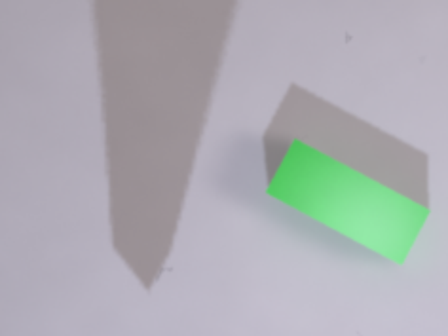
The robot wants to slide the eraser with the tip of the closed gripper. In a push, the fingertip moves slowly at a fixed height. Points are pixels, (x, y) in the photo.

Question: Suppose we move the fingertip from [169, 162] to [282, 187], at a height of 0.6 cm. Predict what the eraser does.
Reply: It slides along with almost no turn.
